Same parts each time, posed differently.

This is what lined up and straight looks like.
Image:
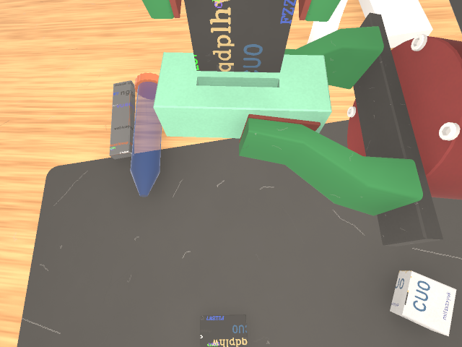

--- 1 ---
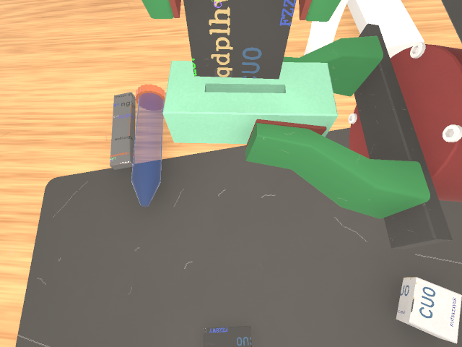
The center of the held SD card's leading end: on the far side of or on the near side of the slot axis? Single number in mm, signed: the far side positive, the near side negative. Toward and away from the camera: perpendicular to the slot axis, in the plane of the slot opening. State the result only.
-2.4
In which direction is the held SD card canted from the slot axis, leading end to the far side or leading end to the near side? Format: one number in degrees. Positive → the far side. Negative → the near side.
-4
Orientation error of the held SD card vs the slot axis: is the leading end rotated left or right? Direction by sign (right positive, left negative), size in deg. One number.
0
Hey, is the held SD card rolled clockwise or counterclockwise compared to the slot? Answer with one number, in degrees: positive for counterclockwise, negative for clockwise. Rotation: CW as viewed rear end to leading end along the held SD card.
-1
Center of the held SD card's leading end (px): (236, 75)
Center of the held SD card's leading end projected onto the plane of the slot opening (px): (236, 93)
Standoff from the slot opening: 7.4 mm

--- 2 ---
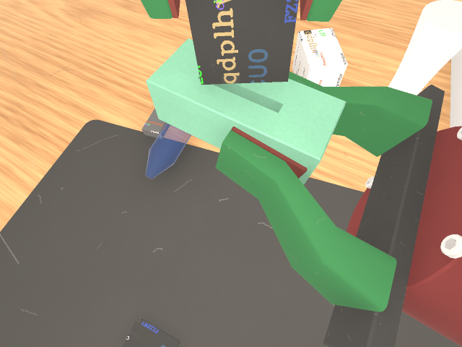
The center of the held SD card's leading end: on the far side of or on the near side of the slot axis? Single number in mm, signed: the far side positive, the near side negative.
+2.1
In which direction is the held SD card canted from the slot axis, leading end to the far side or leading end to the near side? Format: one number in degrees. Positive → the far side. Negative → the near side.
-8
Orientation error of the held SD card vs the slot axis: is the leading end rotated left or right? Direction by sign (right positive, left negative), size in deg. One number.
+7
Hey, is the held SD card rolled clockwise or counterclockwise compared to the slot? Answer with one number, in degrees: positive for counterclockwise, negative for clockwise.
+27
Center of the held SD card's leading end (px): (244, 81)
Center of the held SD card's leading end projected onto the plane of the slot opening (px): (243, 85)
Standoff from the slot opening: 1.5 mm

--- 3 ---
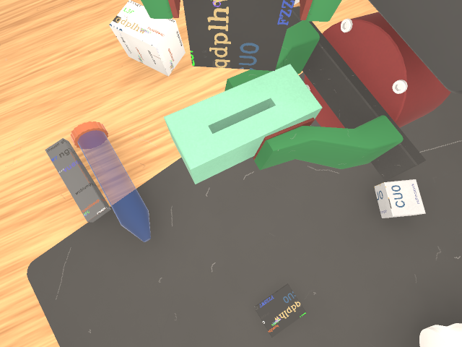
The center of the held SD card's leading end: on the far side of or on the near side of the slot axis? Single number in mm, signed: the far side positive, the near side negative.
+4.8
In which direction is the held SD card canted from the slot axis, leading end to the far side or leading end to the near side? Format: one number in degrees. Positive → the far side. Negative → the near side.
0
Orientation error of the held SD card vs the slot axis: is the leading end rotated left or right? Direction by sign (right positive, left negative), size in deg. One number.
0
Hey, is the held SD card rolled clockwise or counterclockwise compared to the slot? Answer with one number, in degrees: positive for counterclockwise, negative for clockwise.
-30
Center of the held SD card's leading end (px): (233, 66)
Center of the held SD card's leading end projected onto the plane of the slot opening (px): (231, 102)
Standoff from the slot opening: 17.8 mm

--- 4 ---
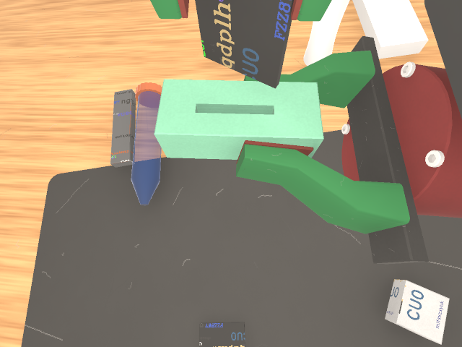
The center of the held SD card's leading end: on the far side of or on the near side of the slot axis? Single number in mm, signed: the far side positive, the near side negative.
+5.1
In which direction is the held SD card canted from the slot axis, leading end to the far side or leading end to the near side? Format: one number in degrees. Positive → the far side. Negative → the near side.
-1
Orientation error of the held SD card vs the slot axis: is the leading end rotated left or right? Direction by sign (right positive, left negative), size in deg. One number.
+1
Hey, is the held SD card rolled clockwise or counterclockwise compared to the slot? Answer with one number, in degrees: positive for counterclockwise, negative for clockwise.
-30
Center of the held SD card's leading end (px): (240, 70)
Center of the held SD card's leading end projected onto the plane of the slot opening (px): (239, 96)
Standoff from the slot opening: 11.4 mm

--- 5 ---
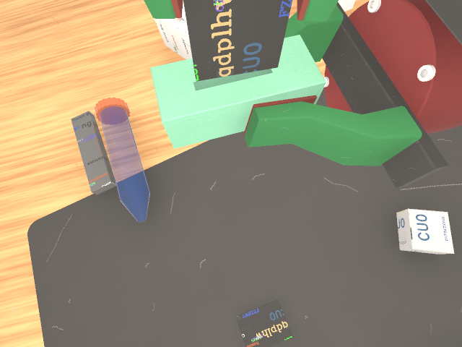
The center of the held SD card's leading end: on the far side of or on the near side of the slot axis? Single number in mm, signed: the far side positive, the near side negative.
-4.2
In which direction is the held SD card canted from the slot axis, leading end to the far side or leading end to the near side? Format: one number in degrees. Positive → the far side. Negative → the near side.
-3
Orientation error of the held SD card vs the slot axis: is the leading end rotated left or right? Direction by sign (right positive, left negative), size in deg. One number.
-1
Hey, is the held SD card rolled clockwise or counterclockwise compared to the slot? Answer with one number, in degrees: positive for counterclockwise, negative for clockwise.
-3
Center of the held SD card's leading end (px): (236, 72)
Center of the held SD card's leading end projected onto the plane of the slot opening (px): (236, 88)
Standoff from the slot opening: 6.6 mm
